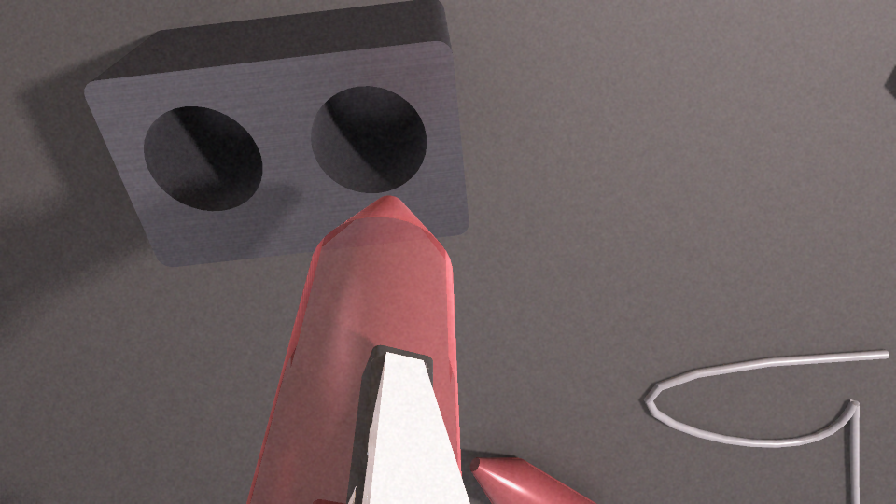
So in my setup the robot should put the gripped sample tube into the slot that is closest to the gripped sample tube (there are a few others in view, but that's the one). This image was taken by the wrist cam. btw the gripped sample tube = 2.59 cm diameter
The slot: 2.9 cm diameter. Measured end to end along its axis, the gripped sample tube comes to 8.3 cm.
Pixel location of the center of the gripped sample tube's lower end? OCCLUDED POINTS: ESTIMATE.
(389, 208)
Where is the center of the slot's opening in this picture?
(369, 142)
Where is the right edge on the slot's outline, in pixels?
(426, 149)
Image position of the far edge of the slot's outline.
(364, 192)
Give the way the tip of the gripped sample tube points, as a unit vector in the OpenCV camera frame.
[-0.02, -0.59, 0.81]
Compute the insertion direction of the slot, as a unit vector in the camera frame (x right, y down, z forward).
[-0.05, -0.56, 0.83]
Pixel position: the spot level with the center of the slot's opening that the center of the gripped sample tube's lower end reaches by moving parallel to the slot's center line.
(393, 148)
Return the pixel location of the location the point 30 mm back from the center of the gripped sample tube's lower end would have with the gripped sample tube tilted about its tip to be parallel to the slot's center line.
(383, 295)
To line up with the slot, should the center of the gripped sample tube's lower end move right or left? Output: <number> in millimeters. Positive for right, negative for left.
-6
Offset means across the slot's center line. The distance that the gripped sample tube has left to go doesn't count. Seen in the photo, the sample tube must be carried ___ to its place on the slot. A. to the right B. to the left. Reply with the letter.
B
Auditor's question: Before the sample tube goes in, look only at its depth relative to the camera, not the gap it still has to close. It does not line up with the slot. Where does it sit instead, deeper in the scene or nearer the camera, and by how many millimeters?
Deeper in the scene, 1 mm
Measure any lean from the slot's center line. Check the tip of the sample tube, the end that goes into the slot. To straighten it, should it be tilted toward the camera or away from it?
Away from it
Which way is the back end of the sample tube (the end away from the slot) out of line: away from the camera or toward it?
Away from the camera
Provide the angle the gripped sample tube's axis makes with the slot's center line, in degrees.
3°
